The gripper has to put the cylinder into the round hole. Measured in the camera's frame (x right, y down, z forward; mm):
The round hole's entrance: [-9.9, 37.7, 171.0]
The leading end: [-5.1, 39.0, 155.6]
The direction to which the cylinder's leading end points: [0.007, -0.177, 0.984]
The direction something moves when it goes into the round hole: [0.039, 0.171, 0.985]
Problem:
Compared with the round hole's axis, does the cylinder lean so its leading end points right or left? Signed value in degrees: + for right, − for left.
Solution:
-1.7
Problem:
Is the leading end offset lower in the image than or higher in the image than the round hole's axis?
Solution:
lower
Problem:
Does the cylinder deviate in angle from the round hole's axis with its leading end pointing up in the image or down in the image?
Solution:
up
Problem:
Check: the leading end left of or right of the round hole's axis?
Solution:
right
